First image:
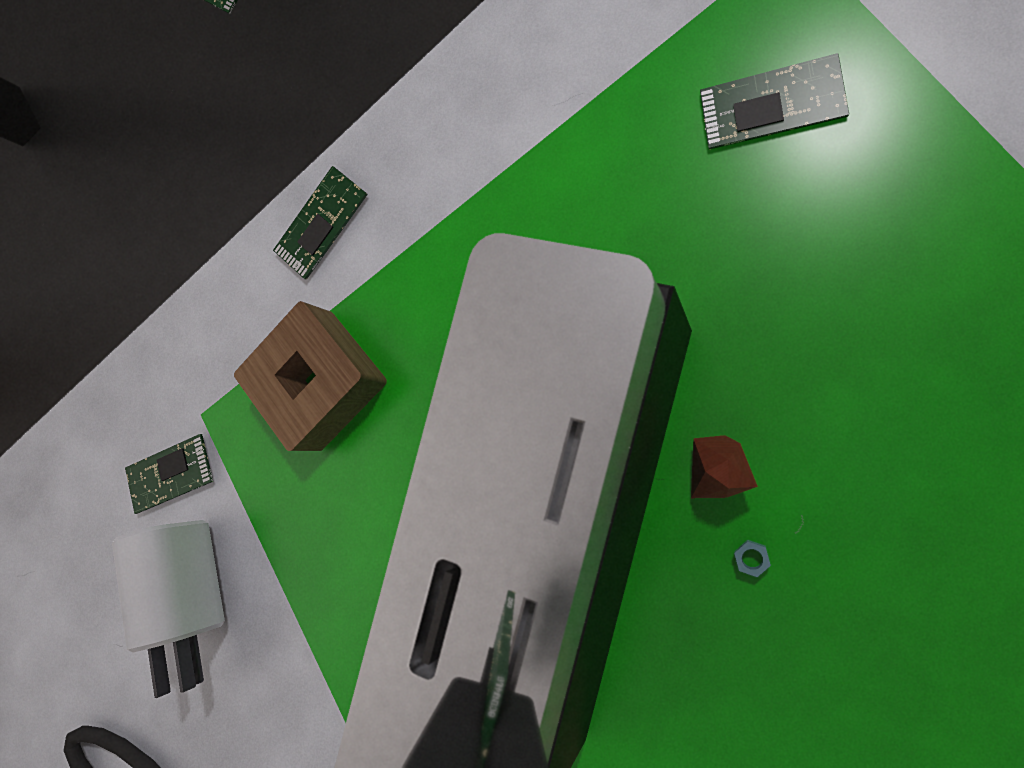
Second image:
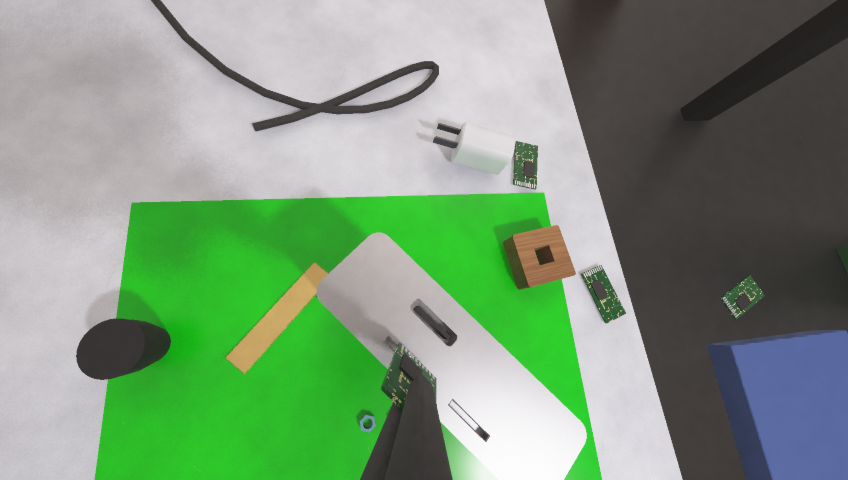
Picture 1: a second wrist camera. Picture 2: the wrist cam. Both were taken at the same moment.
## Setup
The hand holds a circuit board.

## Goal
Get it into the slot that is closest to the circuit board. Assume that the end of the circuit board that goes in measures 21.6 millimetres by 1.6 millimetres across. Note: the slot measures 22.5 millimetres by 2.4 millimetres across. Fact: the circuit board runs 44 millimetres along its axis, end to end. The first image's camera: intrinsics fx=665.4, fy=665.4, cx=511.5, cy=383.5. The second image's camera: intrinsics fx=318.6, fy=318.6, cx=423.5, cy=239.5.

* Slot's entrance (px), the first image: (517, 652)
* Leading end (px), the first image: (498, 641)
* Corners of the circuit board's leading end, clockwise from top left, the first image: (507, 589), (515, 591), (488, 694), (480, 692)
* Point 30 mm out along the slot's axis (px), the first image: (463, 699)
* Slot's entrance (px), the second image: (404, 356)
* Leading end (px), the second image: (416, 361)
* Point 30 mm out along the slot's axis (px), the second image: (413, 363)
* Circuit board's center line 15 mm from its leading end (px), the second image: (414, 374)
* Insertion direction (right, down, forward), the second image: [-0.17, 0.26, 0.95]
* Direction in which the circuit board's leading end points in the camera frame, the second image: [0.03, 0.03, 1.00]
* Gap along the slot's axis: 9.5 mm
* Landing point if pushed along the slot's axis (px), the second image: (413, 359)
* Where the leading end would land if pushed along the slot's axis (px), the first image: (513, 630)
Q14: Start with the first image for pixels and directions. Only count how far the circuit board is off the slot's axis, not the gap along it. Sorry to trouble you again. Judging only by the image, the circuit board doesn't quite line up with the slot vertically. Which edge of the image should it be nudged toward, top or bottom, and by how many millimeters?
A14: Bottom, 4.5 mm
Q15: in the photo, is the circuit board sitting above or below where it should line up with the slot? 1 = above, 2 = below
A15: 1
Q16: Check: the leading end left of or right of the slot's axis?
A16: Left
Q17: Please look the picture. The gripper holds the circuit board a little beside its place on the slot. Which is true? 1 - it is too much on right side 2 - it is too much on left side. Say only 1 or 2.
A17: 2
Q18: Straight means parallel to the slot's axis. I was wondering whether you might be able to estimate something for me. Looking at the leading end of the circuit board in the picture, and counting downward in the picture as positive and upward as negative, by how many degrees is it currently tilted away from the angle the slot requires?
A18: -4°
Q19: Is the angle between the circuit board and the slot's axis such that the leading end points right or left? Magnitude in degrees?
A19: Left, 17°
